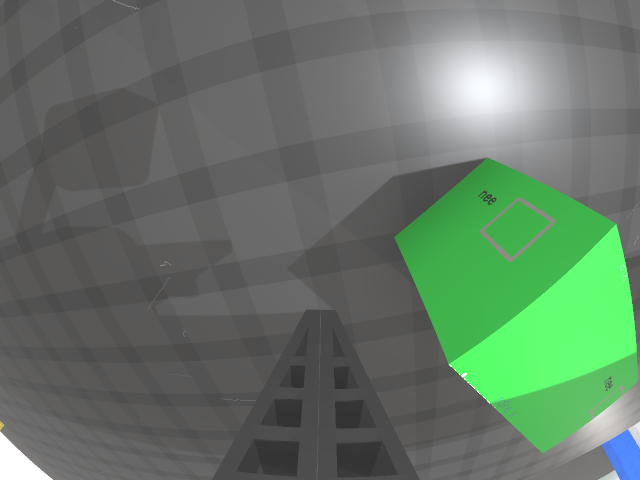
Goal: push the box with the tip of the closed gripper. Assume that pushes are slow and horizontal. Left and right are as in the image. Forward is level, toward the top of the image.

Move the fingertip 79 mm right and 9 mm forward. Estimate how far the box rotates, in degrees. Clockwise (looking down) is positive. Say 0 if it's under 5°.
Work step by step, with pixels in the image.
The push goes from (320, 318) to (574, 281).
In the image, it goes mostly right.
The center of mass is at (530, 314). Projected to the push's height, it's at (564, 360).
The push's line passes above the center of mass.
Pushing right, above the center of mass, turns it clockwise.
Answer: 22
